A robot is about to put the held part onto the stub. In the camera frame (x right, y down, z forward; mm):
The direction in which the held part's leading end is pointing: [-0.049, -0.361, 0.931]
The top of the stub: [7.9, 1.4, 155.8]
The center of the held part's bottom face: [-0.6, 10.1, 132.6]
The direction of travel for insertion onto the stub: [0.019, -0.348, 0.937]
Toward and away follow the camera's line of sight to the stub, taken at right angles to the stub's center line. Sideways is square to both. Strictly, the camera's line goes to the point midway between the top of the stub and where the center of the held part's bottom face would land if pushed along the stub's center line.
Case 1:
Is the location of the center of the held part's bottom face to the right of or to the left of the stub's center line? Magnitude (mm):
8.1 mm left
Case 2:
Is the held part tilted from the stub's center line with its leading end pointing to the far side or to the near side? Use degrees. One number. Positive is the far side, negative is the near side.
-0.9
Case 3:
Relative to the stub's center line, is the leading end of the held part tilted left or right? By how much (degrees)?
3.9° left
